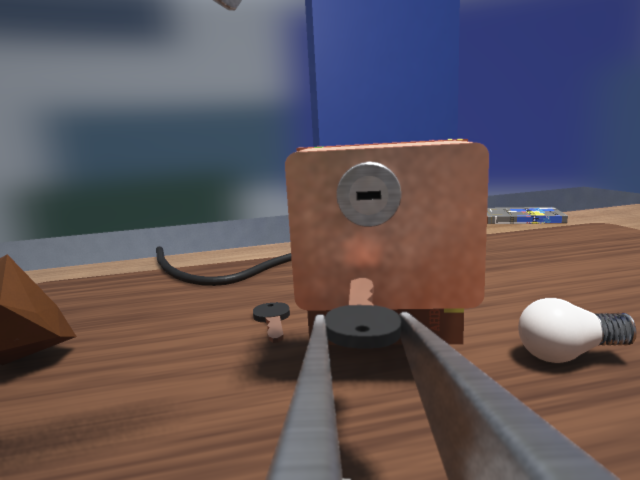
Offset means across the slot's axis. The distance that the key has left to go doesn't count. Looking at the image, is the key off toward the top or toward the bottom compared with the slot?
It's off toward the bottom of the image.
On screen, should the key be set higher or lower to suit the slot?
higher
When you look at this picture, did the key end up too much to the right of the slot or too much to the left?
left
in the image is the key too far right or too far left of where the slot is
too far left
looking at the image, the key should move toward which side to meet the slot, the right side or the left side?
the right side
